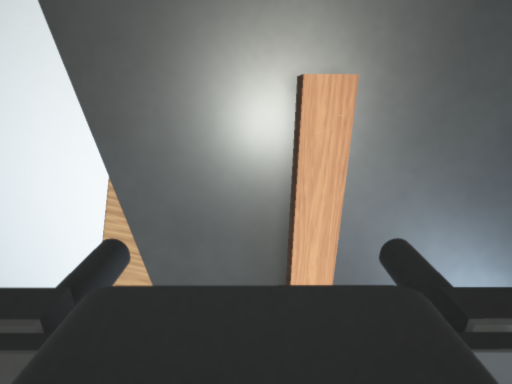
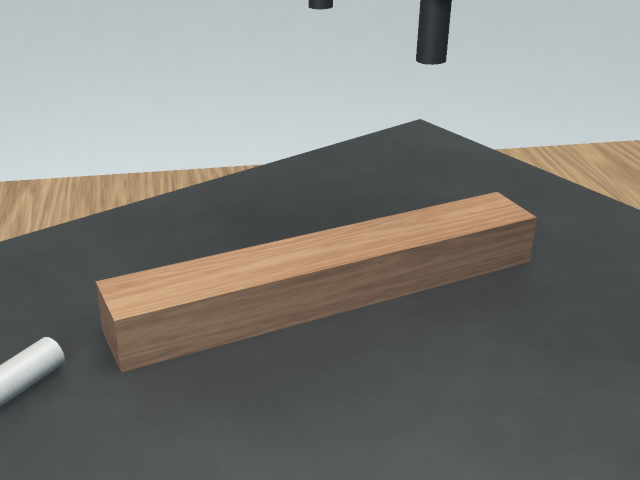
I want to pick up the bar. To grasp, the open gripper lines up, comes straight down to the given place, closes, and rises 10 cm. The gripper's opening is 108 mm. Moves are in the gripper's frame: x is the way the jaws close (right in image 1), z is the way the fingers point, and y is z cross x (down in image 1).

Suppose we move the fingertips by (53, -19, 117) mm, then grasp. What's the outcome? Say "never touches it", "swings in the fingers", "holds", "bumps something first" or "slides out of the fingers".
holds
